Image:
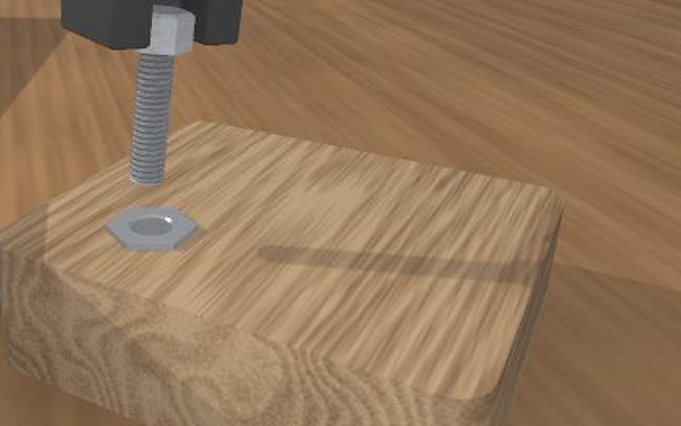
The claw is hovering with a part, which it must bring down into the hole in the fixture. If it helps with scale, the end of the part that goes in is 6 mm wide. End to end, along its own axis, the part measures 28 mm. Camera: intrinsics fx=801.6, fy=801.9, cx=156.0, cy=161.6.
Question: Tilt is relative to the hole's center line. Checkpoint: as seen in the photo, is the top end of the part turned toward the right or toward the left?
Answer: right

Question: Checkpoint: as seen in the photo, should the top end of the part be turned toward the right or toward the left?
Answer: left

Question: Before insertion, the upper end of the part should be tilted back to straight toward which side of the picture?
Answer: Left

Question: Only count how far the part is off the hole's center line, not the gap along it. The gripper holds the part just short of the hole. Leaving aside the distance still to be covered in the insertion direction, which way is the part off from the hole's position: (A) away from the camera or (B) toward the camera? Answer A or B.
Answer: B

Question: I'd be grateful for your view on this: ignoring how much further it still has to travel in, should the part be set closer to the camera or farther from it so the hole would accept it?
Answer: farther

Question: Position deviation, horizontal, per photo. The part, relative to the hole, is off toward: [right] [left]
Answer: Left

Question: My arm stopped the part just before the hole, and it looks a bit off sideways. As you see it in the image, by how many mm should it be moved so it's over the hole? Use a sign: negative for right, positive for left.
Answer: -0.7 mm

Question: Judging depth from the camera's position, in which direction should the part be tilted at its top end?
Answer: Toward the camera's position

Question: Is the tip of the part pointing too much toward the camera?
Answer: Yes
